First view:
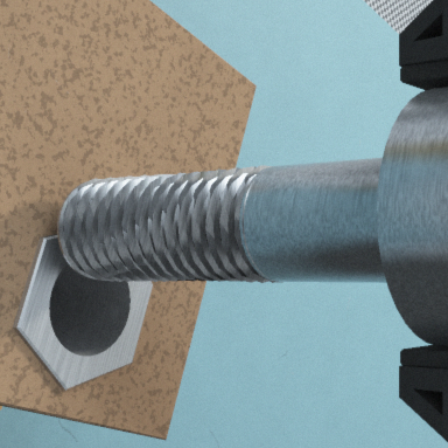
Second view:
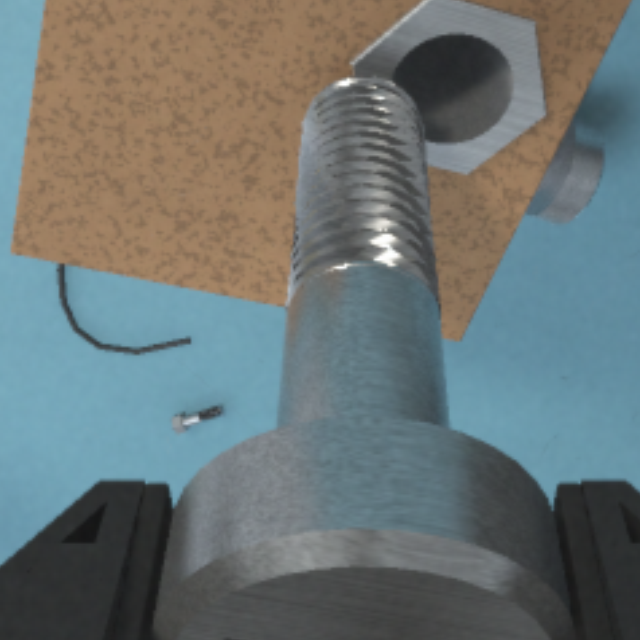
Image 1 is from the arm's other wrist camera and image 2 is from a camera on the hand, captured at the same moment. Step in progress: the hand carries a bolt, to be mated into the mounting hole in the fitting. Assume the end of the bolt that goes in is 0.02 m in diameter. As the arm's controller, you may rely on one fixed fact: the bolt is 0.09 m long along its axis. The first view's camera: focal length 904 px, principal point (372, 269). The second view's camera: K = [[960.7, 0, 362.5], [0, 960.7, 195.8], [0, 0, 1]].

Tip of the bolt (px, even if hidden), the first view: (96, 230)
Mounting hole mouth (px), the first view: (91, 304)
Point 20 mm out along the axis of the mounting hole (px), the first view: (164, 312)
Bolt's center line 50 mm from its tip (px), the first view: (300, 223)
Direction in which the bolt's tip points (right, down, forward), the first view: [-0.84, 0.00, 0.54]
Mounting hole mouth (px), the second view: (451, 91)
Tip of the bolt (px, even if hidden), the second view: (363, 125)
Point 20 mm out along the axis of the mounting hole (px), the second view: (469, 156)
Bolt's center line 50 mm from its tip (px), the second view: (363, 347)
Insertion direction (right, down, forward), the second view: [-0.06, -0.58, 0.82]
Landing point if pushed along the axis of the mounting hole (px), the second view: (361, 112)
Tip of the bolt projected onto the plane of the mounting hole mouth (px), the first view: (80, 229)

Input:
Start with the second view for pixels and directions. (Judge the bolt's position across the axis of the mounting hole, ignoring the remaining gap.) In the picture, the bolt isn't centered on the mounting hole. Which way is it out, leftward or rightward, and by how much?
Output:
Leftward, 15.4 mm

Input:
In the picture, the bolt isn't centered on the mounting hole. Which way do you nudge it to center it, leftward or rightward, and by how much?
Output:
Rightward, 15.4 mm

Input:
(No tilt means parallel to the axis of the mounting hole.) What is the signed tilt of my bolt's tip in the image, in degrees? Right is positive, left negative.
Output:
3°

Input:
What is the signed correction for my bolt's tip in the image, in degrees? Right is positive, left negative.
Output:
-3°

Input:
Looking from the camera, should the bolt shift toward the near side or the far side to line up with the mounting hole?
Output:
Near side

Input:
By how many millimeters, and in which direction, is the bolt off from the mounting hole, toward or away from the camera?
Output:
0.7 mm away from the camera

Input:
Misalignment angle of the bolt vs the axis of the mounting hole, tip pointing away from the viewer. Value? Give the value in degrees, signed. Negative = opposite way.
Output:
-1

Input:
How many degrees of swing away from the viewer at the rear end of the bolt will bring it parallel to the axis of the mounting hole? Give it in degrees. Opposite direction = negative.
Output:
-1

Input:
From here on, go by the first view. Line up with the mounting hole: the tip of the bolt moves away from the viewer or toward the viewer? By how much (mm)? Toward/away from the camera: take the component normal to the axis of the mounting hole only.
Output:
Away, 4.5 mm

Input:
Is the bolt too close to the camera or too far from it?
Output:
Too close
